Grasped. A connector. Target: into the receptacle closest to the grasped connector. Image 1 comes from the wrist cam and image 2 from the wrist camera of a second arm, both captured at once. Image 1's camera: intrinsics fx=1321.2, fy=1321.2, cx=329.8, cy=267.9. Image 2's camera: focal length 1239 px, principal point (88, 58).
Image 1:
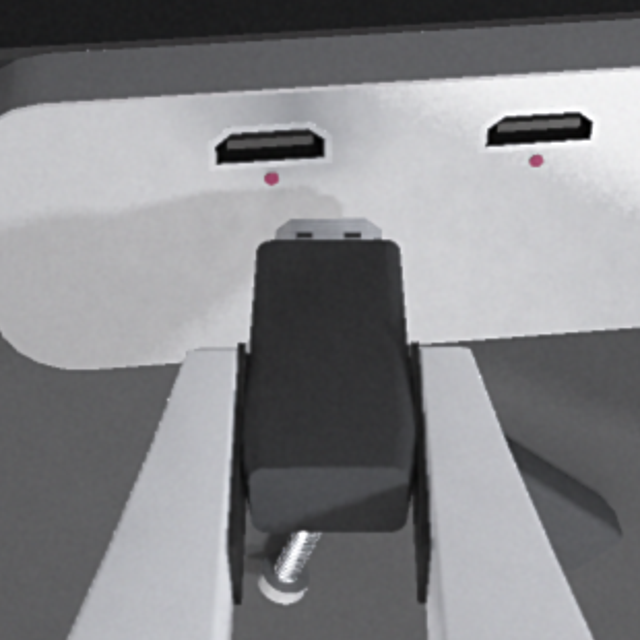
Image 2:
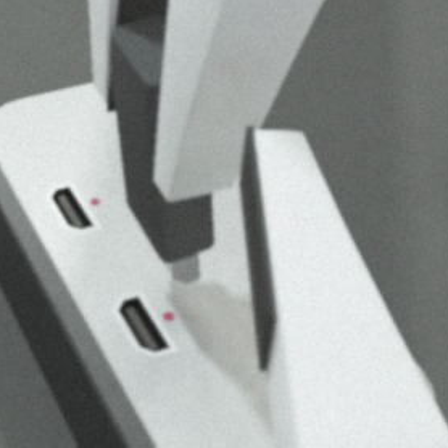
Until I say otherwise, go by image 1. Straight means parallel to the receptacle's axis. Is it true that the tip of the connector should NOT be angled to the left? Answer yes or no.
no
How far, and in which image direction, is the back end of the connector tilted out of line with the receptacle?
5° to the left
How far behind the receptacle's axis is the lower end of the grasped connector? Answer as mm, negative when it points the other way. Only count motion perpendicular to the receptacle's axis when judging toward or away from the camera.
10
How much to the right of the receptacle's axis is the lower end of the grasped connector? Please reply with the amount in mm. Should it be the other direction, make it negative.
6
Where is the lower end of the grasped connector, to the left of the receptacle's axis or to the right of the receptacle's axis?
Right
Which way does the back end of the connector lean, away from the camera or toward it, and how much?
Toward the camera, 8 degrees.
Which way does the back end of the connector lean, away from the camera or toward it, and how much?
Toward the camera, 8 degrees.
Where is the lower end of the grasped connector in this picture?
(328, 231)
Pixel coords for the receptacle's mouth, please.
(270, 146)
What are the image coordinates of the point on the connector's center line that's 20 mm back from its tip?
(328, 324)
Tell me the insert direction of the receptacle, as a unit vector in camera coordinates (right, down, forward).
[-0.11, -0.67, 0.73]
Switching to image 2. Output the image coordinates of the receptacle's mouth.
(141, 325)
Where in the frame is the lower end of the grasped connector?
(172, 257)
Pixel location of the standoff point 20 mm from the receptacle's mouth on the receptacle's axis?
(141, 238)
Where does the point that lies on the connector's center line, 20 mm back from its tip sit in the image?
(166, 180)
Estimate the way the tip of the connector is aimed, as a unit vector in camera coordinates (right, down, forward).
[0.10, 0.76, 0.64]
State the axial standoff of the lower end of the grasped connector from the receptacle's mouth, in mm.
7
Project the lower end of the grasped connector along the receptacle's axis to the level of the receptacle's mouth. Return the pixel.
(172, 287)
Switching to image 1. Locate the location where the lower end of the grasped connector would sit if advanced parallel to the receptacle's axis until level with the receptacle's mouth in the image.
(322, 196)
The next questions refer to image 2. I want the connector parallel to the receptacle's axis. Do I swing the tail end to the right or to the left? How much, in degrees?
4 deg right
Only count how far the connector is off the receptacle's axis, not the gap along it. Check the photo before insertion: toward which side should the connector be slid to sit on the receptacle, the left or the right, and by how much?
The left, 6 mm
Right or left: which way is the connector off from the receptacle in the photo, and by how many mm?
Right, 6 mm
